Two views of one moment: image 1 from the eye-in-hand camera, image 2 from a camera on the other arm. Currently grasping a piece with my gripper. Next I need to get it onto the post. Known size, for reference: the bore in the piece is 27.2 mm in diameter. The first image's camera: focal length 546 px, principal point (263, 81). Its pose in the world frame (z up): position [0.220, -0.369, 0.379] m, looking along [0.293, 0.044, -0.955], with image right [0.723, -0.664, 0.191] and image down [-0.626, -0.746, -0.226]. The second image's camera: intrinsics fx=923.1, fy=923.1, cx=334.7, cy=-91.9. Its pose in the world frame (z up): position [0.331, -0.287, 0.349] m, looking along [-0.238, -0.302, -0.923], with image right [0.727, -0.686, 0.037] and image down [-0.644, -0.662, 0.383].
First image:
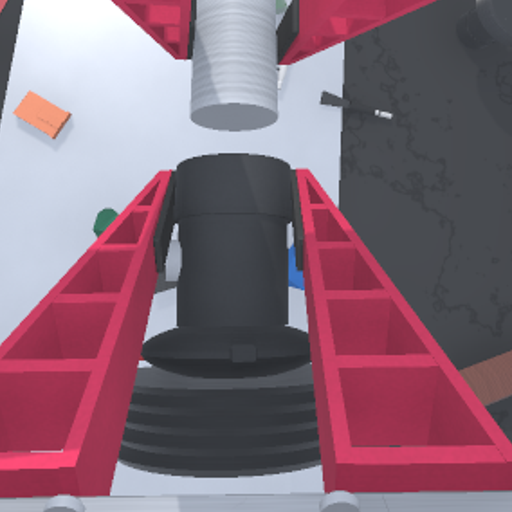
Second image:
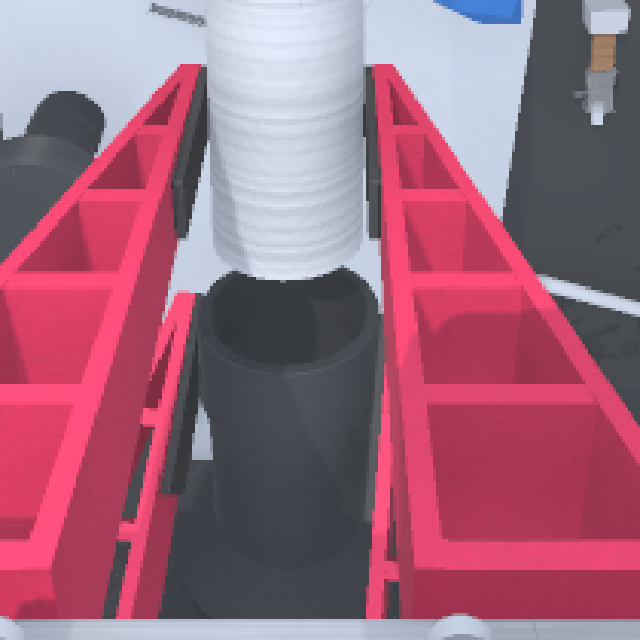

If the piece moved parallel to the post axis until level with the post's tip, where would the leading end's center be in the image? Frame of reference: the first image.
(234, 118)

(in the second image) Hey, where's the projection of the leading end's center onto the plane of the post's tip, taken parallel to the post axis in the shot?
(288, 234)

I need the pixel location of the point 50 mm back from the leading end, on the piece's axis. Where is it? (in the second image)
(292, 544)

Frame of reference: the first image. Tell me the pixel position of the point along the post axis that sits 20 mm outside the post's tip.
(233, 187)

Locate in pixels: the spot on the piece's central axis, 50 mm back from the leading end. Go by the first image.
(232, 371)

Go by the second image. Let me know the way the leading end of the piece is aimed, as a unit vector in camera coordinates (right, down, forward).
[0.00, -0.97, -0.23]

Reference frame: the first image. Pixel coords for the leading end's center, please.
(233, 167)

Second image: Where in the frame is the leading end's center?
(289, 308)

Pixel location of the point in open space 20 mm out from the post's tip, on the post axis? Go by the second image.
(289, 336)

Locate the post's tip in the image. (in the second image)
(288, 234)

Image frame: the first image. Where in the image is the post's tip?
(234, 118)

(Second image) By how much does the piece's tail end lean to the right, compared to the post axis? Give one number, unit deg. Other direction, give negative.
0
